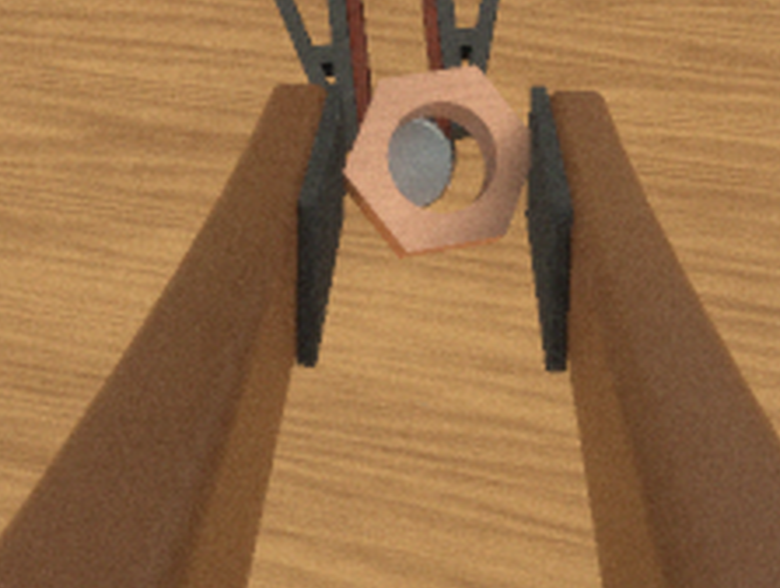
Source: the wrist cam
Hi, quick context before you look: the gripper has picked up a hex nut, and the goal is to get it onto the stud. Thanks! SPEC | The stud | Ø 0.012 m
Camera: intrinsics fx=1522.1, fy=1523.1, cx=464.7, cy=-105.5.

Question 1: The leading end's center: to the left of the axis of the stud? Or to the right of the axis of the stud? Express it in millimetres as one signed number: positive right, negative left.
+3
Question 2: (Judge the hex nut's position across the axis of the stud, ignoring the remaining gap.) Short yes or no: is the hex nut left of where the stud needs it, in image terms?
No
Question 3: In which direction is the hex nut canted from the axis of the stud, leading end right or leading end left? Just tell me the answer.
left
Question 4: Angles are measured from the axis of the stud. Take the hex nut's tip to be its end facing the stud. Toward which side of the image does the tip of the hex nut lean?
Left
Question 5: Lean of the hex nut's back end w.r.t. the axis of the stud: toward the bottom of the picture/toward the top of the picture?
up
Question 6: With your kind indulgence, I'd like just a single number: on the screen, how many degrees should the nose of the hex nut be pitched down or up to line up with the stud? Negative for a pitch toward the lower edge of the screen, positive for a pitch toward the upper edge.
+10°
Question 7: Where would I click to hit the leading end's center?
(432, 168)
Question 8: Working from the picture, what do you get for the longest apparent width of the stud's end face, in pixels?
94
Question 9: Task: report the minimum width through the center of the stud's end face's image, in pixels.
92
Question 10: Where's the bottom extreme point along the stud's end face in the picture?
(406, 211)
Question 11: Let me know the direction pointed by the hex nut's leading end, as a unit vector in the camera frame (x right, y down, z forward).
[-0.13, 0.30, 0.94]
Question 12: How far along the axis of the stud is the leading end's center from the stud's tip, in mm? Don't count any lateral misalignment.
Hard to tell from nearly end-on: about 0 to 20 mm. A look from the side would help.
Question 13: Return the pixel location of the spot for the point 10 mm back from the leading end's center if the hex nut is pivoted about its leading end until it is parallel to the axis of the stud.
(432, 172)
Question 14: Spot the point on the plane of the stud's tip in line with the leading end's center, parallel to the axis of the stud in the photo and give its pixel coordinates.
(432, 165)
